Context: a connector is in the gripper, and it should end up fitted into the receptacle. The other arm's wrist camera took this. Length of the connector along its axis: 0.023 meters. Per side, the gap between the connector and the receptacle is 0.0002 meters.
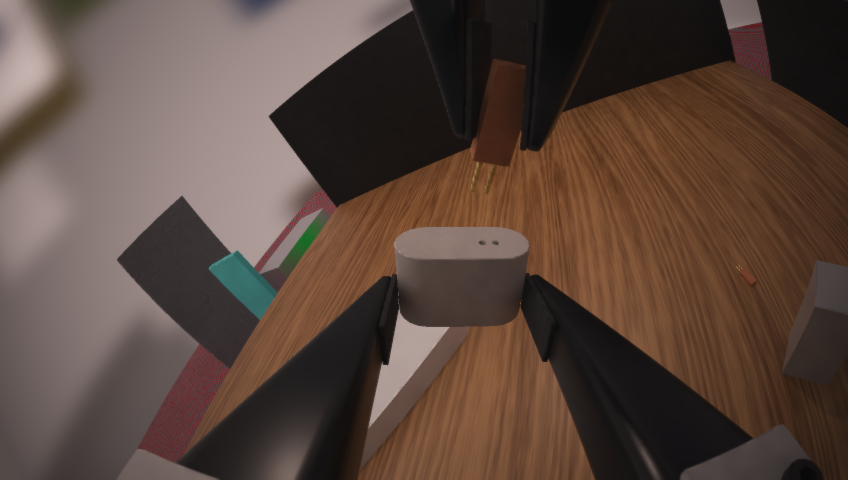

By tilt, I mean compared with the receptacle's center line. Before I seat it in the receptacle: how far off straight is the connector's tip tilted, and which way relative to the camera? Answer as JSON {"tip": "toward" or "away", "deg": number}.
{"tip": "away", "deg": 11.5}
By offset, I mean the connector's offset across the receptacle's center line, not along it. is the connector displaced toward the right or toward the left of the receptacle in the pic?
toward the left
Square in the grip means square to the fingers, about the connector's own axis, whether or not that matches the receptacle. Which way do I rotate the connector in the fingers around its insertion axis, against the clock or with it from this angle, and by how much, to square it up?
With the clock, 30.8°
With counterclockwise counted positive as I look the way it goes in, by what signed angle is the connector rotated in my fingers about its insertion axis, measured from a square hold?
30.8°
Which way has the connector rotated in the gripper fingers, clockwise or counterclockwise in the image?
Counterclockwise
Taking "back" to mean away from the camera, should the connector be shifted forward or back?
back
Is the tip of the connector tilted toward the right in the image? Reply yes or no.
no
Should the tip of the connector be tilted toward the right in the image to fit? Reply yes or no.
yes
